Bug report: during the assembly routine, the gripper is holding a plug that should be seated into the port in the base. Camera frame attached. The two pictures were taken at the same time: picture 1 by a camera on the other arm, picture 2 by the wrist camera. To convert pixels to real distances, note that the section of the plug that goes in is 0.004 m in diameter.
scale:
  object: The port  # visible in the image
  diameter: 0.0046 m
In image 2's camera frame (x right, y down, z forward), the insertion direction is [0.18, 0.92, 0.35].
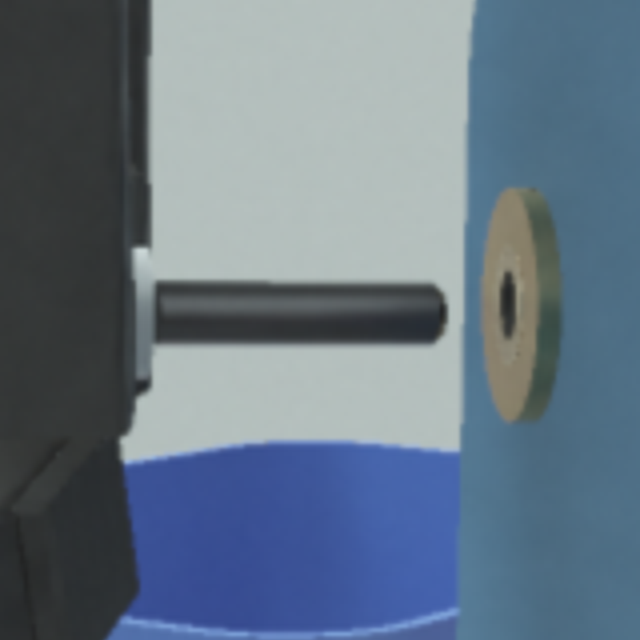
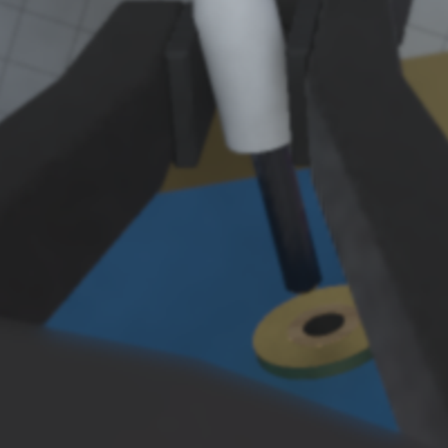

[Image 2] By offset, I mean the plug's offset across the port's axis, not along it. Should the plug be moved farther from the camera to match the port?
No

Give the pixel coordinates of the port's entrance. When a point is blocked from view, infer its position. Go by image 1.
[508, 305]

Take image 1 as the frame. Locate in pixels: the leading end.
[442, 313]

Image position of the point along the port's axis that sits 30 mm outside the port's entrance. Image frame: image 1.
[14, 302]

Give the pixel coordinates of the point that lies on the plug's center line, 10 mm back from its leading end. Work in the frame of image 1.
[281, 313]

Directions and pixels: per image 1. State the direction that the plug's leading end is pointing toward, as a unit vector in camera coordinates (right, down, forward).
[0.91, 0.00, 0.41]

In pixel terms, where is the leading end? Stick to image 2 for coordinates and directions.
[304, 287]

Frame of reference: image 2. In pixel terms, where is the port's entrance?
[323, 324]

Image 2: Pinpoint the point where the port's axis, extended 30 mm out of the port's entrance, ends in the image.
[259, 66]

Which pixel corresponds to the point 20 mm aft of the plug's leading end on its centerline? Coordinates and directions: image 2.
[261, 115]

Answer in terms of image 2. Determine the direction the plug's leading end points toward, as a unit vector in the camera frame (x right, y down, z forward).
[0.18, 0.92, 0.35]

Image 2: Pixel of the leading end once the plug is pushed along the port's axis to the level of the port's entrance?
[314, 324]

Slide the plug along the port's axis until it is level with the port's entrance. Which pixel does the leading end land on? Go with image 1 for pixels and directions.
[512, 314]
